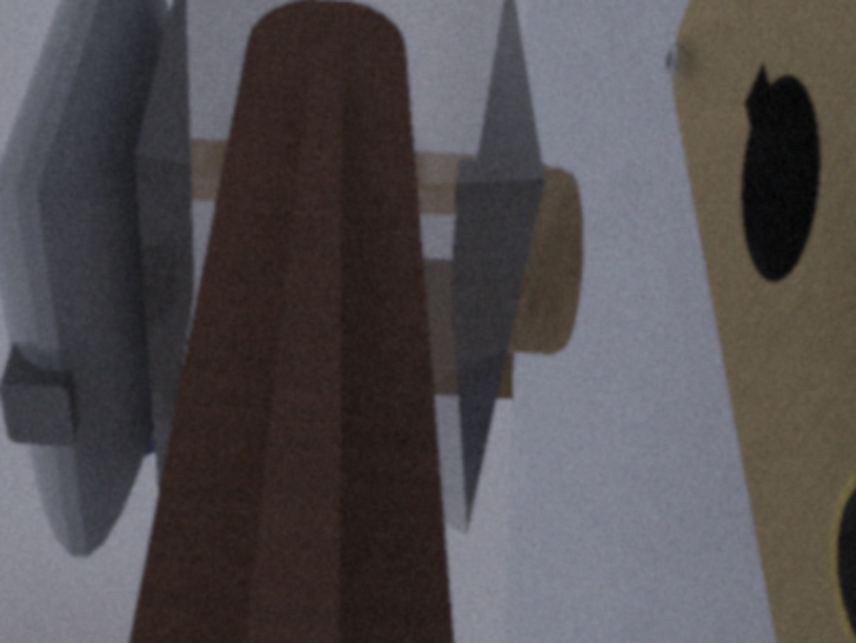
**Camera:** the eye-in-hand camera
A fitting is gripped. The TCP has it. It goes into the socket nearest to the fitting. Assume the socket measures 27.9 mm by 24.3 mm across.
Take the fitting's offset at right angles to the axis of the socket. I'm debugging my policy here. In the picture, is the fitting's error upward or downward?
Downward

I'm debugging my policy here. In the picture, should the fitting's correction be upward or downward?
Upward

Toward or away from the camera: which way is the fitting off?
Away from the camera

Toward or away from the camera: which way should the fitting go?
Toward the camera
